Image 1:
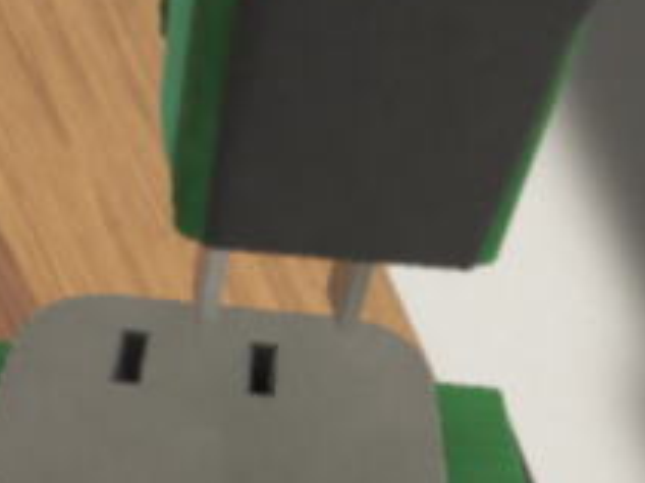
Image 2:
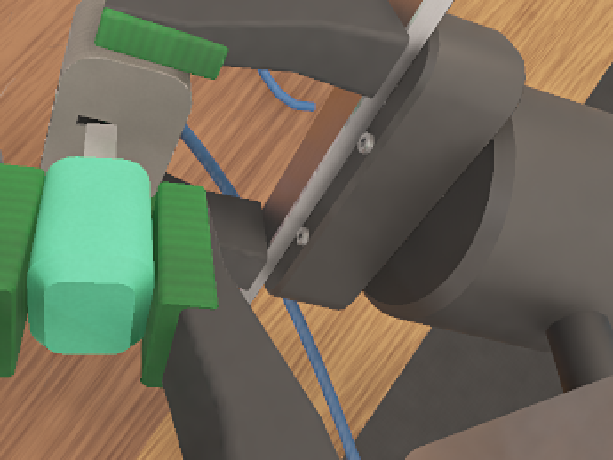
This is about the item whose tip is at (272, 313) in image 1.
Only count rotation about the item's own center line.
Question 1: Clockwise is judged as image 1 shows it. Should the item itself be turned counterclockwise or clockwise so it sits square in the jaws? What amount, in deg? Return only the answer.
clockwise, 3°
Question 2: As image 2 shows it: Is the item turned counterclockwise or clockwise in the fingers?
counterclockwise
